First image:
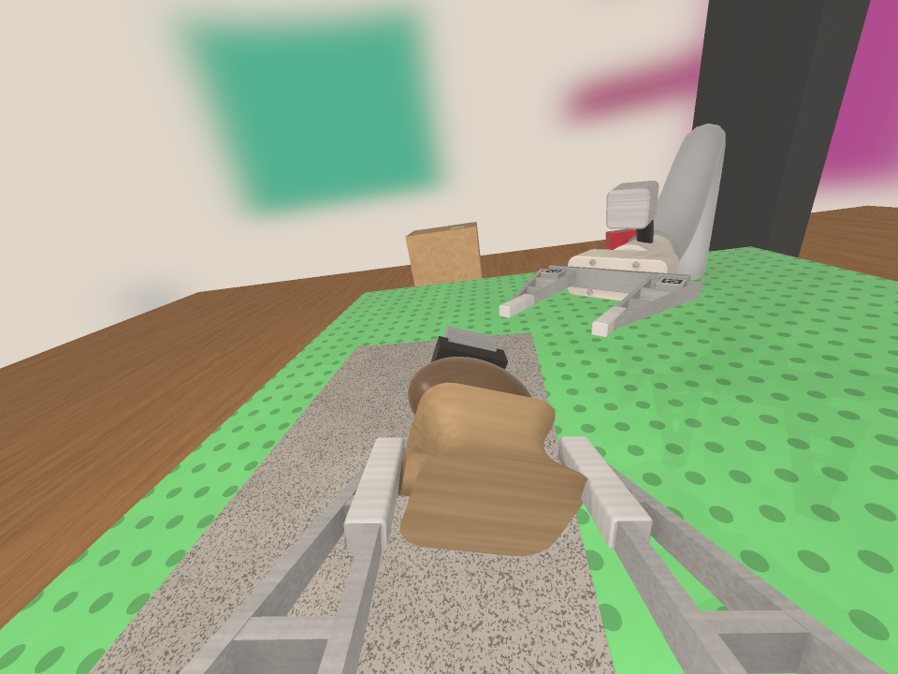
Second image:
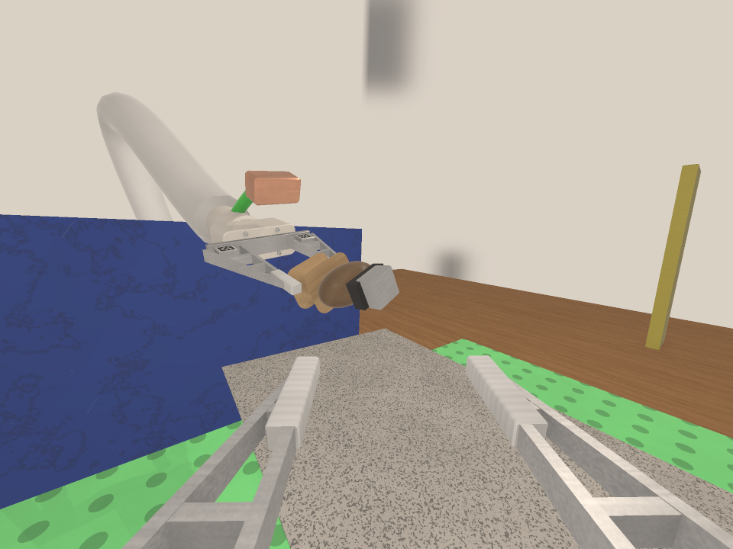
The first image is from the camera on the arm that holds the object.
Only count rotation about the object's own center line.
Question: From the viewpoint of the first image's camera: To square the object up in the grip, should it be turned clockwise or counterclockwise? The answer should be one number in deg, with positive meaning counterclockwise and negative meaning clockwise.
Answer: 16
